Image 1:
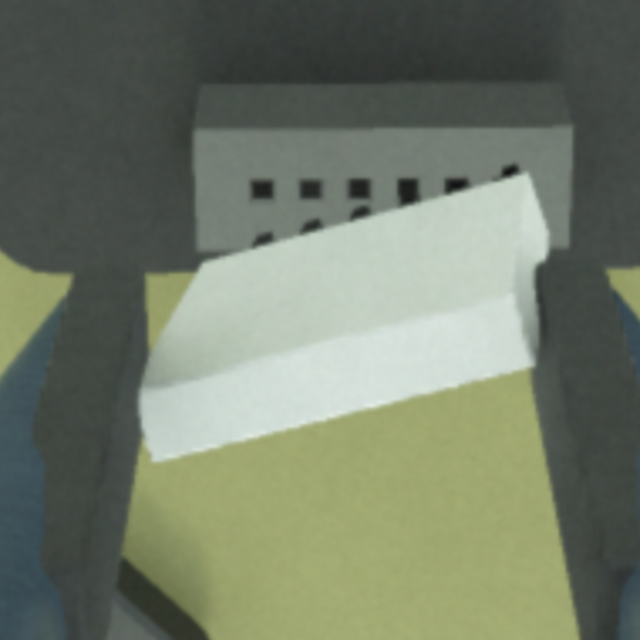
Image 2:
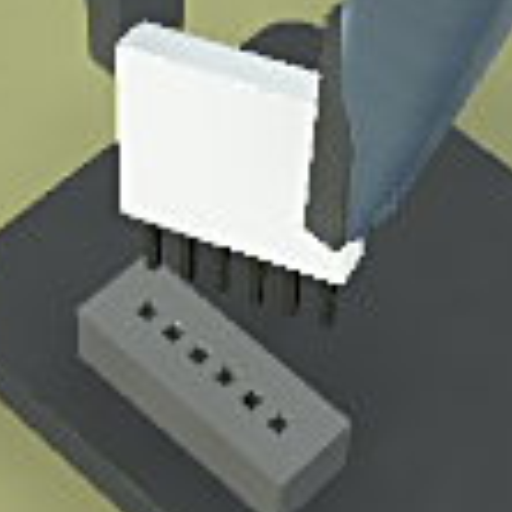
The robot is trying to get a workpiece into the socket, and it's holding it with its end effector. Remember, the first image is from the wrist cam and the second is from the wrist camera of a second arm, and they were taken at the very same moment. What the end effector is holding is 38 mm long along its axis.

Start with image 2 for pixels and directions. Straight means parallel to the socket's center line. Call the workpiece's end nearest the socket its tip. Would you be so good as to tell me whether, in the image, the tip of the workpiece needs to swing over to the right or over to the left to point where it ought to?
It needs to swing 1.9° over to the left.
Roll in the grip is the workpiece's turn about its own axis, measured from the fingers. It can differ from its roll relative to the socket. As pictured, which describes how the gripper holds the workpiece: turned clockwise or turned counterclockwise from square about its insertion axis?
It's held turned counterclockwise from square.
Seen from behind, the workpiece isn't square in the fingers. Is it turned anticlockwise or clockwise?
anticlockwise
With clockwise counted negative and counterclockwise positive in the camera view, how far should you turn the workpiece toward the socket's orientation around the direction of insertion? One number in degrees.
-19.1°
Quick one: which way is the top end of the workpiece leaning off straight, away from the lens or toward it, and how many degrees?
Away from the lens, 10.9°
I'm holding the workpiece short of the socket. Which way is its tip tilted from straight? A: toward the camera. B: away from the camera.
A
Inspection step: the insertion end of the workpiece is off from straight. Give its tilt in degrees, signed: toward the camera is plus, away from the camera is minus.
10.9°
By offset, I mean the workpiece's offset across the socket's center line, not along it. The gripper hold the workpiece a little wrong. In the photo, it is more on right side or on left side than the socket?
Right side
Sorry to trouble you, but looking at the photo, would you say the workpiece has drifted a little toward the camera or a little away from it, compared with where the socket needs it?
away
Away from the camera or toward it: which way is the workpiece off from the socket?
away
